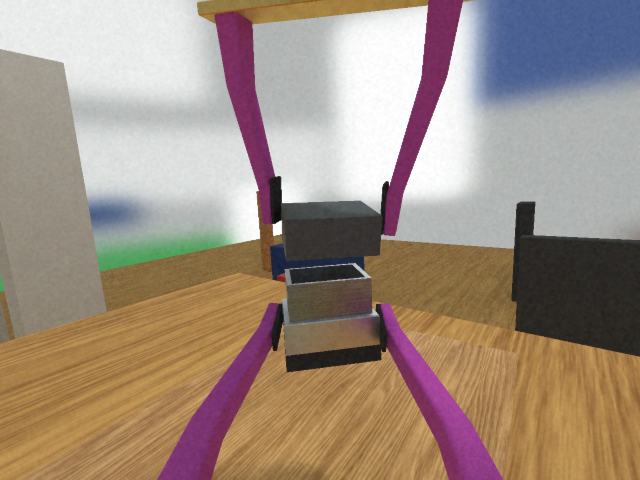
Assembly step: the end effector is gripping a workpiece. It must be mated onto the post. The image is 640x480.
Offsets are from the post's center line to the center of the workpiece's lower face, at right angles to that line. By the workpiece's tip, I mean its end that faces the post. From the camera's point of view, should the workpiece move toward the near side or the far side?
Toward the near side.
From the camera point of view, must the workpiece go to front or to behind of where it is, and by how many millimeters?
To front, 3 mm
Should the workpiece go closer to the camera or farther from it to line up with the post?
Closer
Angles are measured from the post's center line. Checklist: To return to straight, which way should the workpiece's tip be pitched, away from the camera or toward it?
The tip should be pitched 9° toward the camera.
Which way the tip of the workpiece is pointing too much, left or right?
It points too much to the left.
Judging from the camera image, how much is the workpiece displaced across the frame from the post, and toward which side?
2 mm toward the right
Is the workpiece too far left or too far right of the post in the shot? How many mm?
Right, 2 mm
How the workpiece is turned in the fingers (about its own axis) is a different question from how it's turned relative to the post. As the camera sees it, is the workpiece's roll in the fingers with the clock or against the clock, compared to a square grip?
against the clock
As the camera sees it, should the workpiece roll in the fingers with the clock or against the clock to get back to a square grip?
with the clock
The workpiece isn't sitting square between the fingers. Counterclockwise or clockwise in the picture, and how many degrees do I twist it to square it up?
Clockwise, 27°
